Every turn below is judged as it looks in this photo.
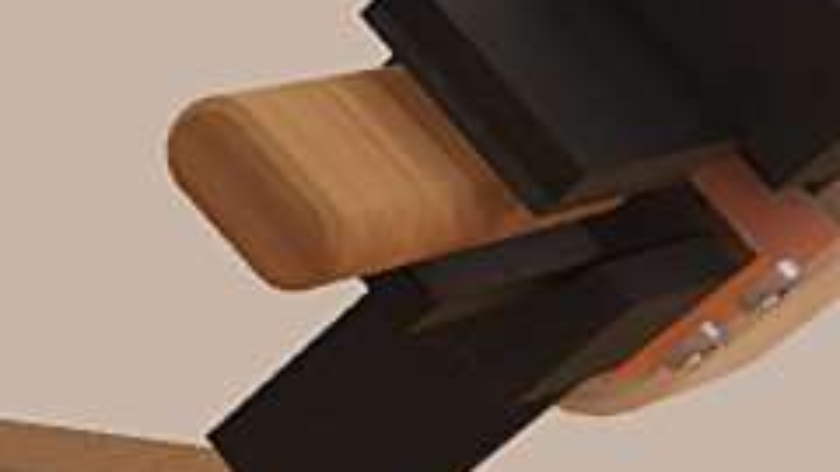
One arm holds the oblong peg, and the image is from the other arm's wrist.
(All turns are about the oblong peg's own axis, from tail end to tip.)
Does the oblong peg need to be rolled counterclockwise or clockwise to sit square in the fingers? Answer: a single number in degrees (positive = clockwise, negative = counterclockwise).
3
